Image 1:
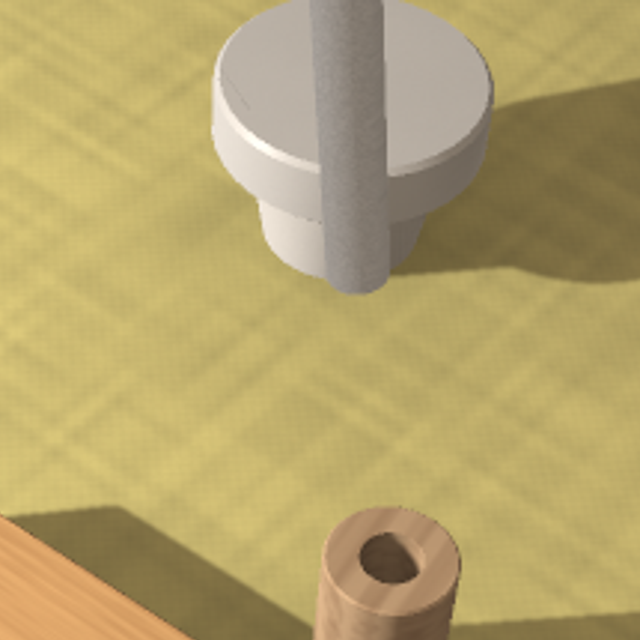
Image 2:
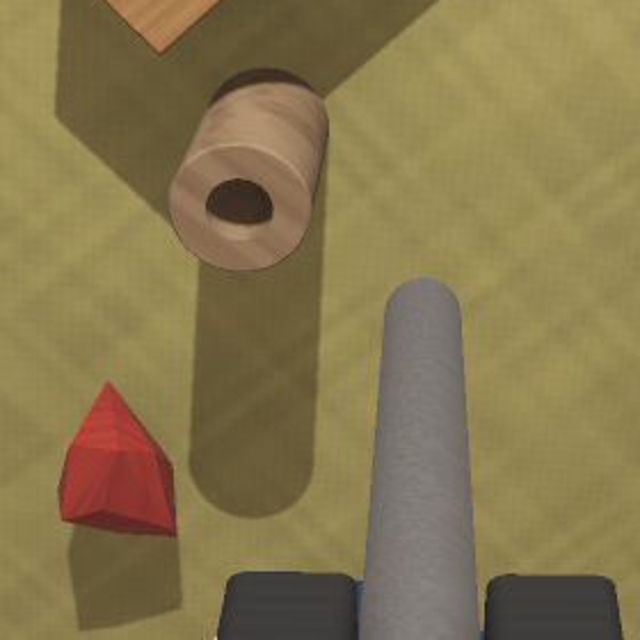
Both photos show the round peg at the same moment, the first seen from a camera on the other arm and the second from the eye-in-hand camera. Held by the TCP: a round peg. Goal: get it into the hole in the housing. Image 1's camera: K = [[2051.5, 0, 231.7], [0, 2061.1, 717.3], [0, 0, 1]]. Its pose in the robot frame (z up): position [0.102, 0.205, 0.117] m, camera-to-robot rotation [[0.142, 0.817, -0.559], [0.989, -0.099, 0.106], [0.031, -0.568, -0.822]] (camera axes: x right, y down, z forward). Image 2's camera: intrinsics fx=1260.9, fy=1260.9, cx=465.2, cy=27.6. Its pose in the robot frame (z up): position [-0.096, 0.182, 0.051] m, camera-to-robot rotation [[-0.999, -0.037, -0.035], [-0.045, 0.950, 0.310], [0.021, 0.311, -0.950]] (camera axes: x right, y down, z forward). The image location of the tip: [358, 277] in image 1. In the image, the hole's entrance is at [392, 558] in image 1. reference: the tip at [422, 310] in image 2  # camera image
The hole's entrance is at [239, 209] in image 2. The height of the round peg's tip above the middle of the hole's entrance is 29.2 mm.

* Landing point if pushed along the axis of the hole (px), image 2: [425, 197]
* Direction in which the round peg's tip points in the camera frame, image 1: [0.08, 0.56, 0.83]
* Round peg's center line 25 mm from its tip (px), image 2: [421, 421]
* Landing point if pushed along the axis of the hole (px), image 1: [341, 426]
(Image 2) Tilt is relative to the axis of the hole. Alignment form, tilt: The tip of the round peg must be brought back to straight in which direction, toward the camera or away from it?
The tip must be brought back 6.6° toward the camera.
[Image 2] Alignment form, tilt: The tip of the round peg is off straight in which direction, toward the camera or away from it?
The tip is off straight by 6.6° away from the camera.
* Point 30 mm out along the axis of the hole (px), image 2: [200, 328]
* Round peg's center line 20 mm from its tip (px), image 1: [353, 160]
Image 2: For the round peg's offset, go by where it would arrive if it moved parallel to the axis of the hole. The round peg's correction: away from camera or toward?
Away from the camera.
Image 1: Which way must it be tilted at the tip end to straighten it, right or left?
left
